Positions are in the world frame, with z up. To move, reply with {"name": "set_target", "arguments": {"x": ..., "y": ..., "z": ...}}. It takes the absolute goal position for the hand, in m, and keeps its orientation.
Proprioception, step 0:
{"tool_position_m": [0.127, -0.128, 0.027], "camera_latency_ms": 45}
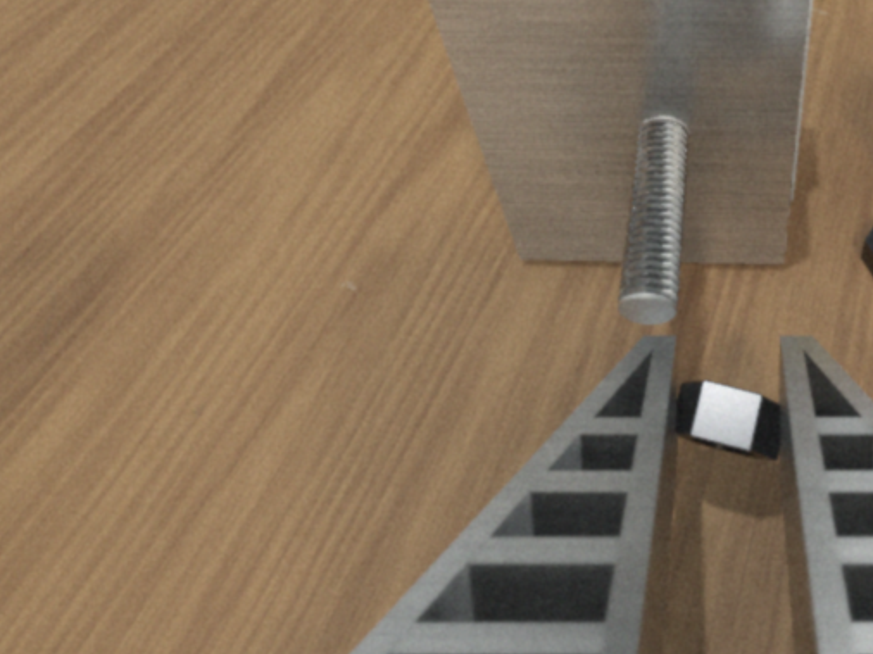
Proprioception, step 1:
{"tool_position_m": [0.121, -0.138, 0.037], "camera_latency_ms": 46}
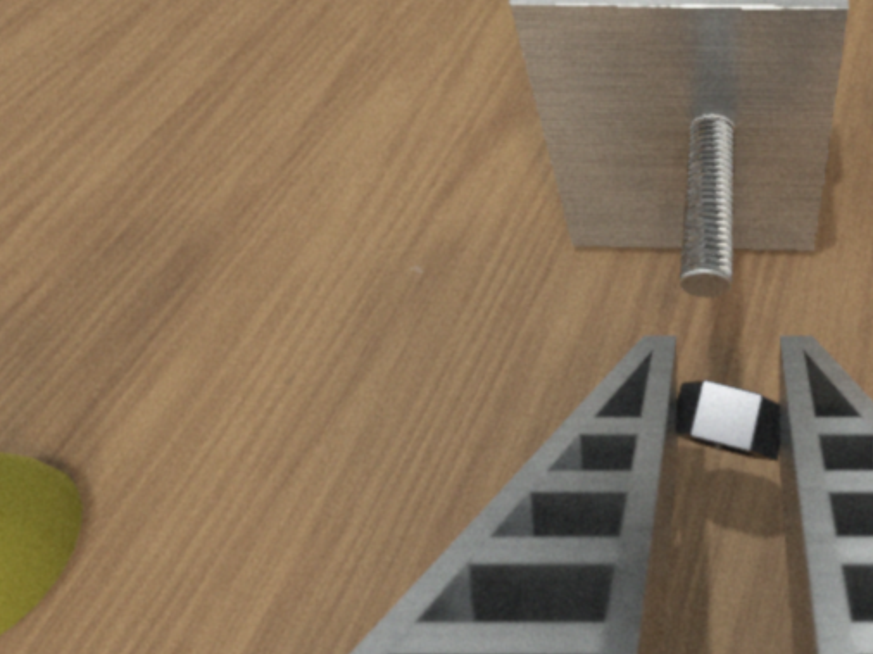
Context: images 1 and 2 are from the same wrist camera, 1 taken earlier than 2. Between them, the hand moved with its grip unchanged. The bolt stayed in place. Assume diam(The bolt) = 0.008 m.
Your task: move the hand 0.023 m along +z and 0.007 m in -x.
{"name": "set_target", "arguments": {"x": 0.114, "y": -0.138, "z": 0.060}}
